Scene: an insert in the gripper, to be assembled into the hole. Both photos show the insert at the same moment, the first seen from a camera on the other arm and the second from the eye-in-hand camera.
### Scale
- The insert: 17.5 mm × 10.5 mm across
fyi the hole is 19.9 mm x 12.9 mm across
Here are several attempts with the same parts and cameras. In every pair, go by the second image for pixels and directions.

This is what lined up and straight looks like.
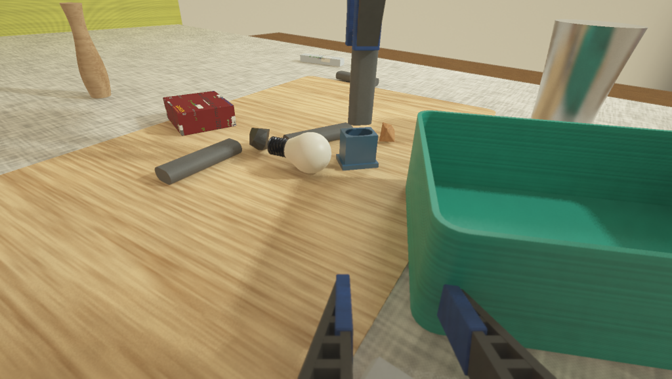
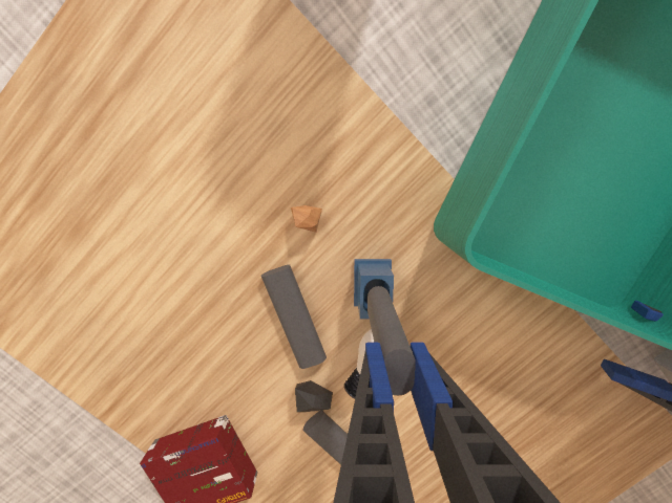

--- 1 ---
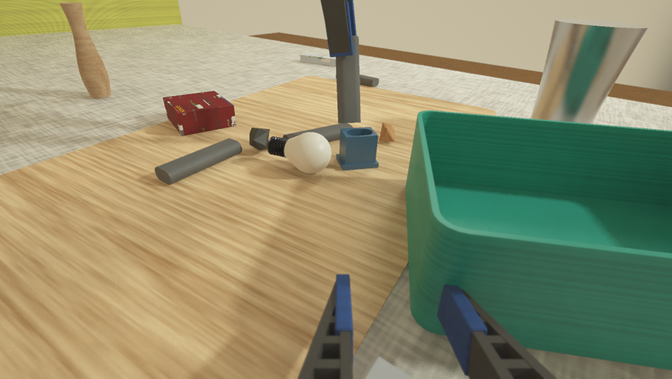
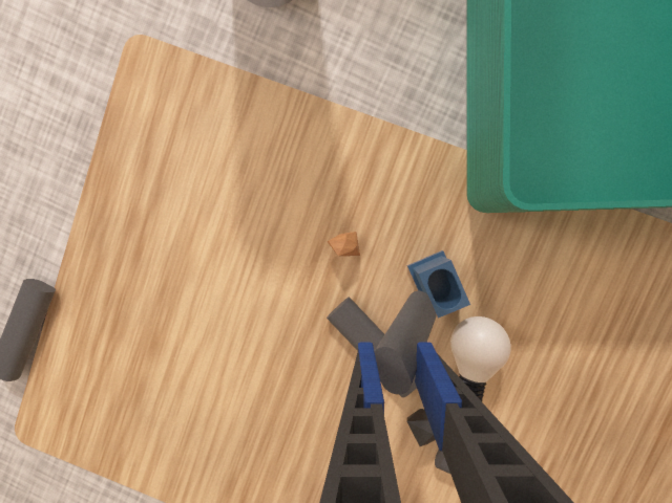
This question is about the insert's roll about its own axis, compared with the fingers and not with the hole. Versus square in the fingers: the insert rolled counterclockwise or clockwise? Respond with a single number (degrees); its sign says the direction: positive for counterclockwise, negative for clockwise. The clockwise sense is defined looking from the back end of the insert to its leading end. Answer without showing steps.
+26
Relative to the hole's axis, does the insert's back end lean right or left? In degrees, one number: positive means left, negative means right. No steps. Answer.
+18
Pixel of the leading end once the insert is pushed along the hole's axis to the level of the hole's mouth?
[421, 306]

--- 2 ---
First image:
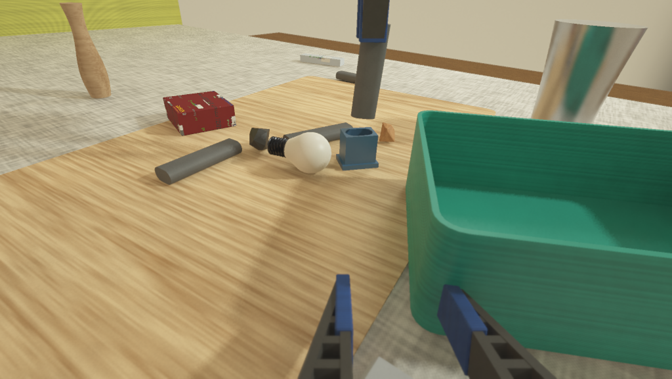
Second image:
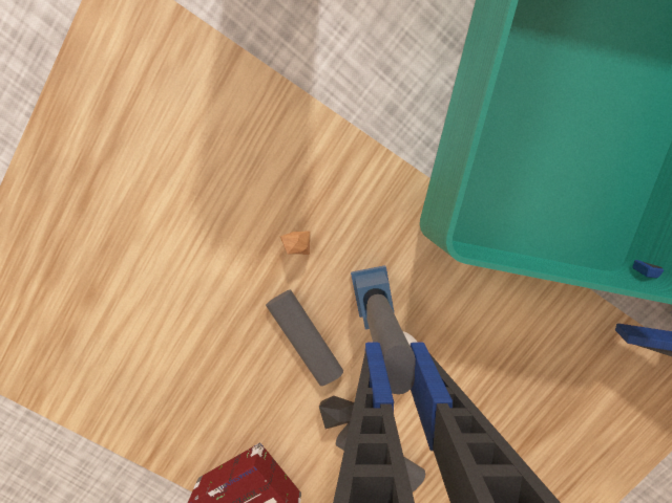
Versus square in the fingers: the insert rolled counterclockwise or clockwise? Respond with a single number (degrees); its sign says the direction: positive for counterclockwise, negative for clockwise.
0
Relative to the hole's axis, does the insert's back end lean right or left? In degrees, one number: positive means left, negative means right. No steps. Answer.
-1
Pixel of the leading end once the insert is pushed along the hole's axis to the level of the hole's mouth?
[375, 302]

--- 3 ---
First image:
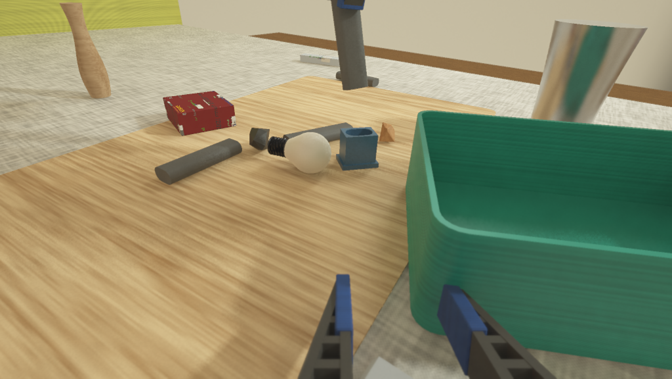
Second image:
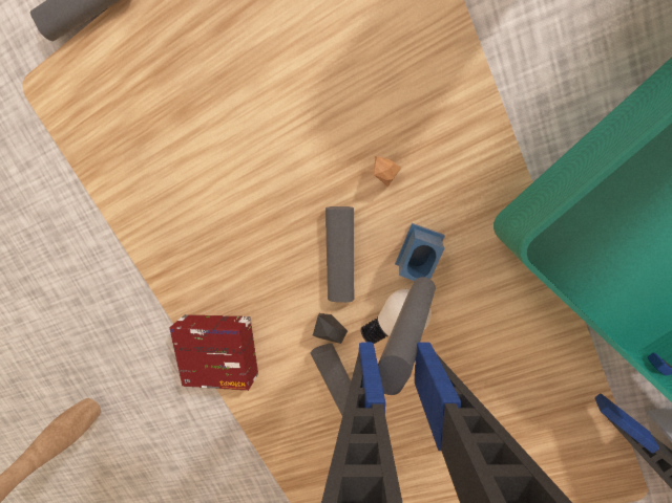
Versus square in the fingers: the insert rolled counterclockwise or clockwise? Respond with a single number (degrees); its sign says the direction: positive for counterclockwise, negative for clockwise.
-20
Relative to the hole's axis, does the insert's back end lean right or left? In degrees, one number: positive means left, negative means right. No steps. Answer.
+13
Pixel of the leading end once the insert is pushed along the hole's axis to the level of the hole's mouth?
[417, 269]

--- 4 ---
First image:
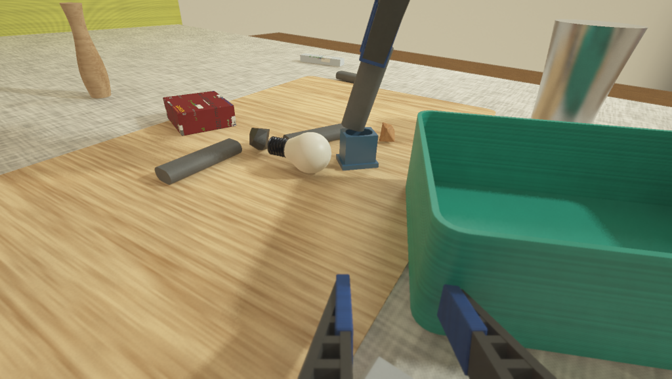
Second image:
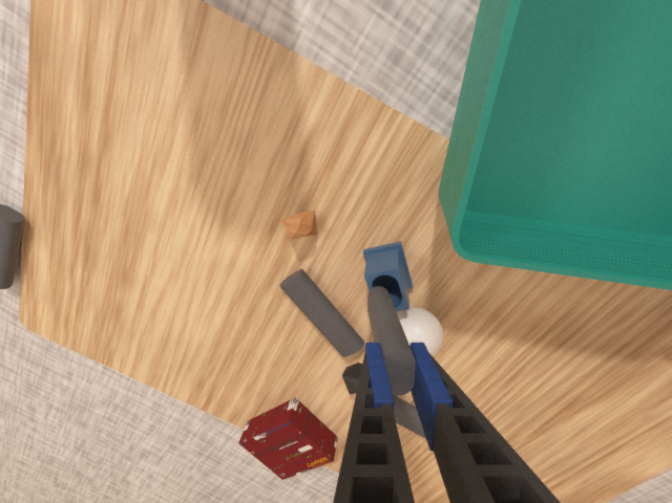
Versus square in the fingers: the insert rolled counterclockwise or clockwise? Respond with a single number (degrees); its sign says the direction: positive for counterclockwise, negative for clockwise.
0
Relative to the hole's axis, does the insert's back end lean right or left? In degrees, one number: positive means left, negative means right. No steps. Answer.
-9
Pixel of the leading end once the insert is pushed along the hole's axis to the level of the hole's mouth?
[378, 300]
